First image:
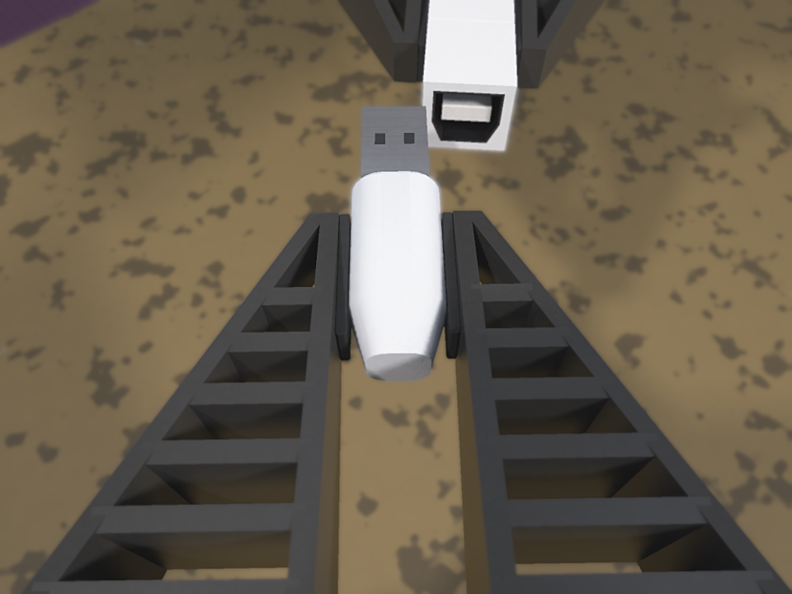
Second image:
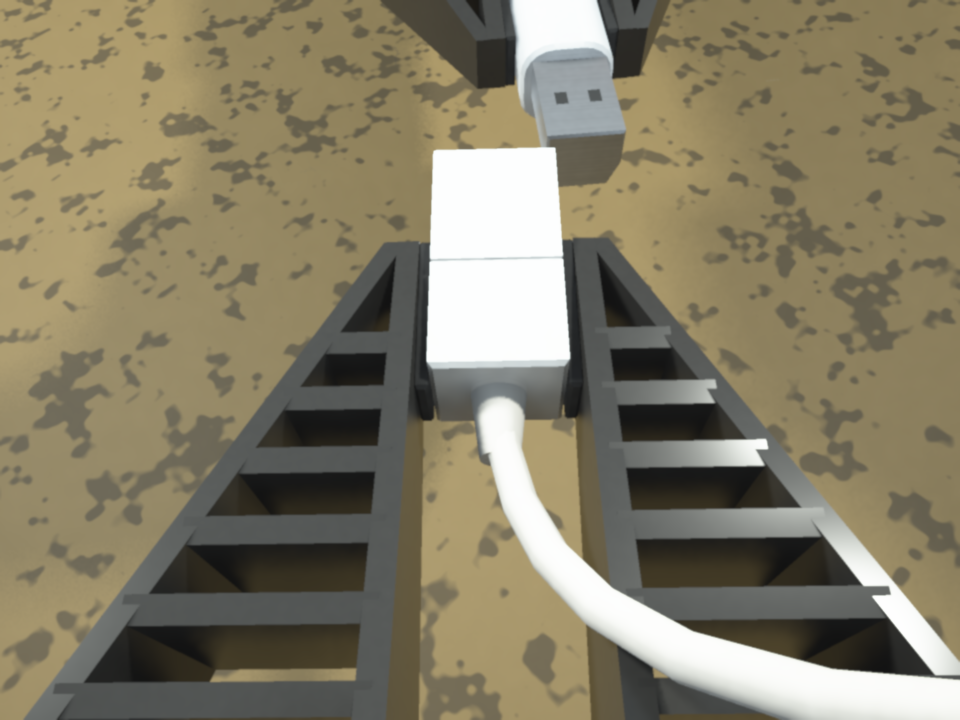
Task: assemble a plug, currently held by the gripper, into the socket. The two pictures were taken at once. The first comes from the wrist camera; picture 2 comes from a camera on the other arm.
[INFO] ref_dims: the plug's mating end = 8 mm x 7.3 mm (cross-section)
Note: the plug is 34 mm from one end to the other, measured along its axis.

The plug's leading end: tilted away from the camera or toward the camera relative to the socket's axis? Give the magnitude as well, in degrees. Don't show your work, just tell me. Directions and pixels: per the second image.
2° toward

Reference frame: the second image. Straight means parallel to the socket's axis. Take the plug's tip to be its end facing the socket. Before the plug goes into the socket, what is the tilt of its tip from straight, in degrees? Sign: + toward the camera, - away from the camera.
+2°

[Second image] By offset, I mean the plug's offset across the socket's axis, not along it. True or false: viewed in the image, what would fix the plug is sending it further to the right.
False

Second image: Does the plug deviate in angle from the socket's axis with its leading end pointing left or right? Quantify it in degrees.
5° right

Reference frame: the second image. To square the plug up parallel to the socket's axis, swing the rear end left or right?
Right
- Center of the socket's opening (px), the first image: (466, 118)
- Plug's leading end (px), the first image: (394, 126)
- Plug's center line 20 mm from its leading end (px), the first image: (396, 253)
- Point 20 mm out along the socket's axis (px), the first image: (463, 236)
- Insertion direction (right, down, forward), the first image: [0.08, -0.83, 0.55]
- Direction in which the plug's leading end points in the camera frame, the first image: [-0.01, -0.86, 0.52]
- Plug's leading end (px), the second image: (583, 161)
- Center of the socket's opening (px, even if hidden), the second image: (494, 188)
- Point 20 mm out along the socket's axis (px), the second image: (492, 56)
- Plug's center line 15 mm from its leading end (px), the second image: (562, 68)
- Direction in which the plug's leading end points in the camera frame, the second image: [0.09, 0.84, -0.53]
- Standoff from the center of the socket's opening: 3 mm
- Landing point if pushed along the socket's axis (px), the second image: (585, 182)
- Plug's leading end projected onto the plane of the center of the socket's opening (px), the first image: (396, 111)

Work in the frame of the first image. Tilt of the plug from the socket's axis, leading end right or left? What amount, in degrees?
5° left

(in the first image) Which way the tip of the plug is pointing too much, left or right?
It points too much to the left.
